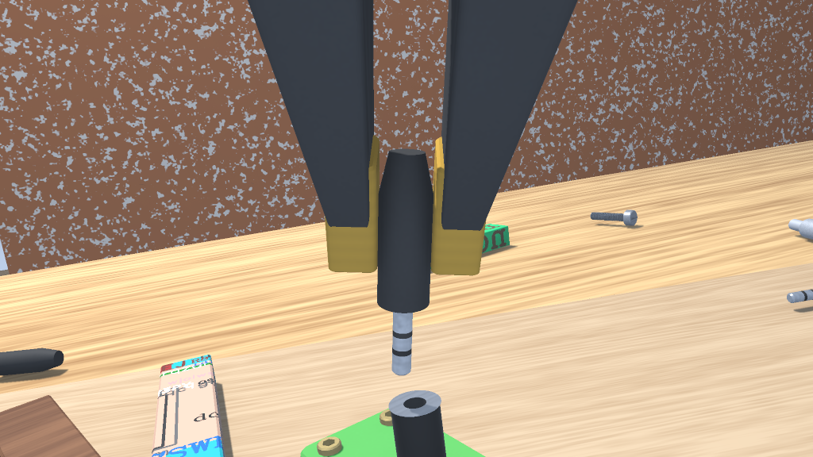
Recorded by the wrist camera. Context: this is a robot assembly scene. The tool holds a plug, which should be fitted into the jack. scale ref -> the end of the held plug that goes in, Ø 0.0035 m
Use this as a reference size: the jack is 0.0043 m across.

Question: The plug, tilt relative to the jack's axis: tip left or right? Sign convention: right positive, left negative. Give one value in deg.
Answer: -8
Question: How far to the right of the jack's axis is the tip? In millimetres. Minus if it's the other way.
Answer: -1.7
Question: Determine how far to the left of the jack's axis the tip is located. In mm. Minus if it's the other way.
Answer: 1.7
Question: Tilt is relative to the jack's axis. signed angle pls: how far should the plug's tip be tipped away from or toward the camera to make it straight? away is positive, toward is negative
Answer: -7°
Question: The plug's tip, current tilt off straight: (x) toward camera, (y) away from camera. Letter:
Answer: y
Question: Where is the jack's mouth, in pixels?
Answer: (414, 403)
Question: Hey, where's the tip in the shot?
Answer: (401, 372)
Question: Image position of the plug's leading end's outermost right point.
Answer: (408, 372)
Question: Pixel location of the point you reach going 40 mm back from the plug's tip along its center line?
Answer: (407, 154)
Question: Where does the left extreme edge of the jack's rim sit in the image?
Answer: (403, 404)
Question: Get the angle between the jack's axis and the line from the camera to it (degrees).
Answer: 62°
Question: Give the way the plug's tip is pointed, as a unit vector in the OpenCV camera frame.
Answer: [-0.03, 0.96, 0.29]
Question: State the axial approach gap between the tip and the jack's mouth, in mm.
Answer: 6.5 mm
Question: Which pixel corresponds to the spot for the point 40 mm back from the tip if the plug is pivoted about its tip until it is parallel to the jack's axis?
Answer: (372, 153)
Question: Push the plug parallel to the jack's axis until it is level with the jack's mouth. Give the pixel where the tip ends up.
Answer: (405, 404)
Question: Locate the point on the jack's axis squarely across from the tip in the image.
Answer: (410, 370)
